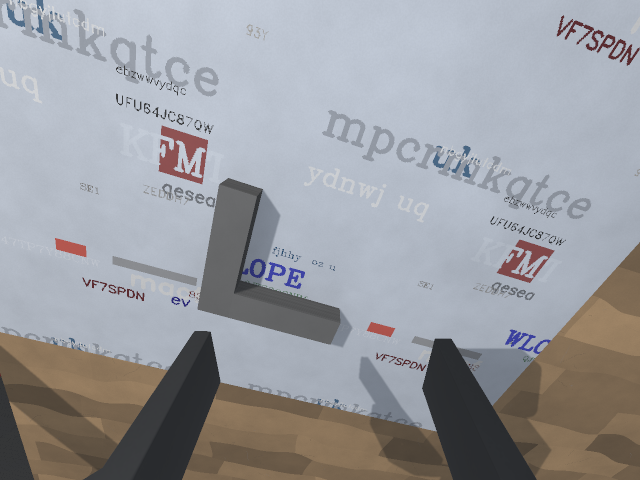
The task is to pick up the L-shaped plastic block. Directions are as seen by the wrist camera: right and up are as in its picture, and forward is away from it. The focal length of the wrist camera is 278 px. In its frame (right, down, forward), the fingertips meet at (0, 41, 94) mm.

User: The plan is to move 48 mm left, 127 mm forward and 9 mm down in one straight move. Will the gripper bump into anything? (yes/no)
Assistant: yes
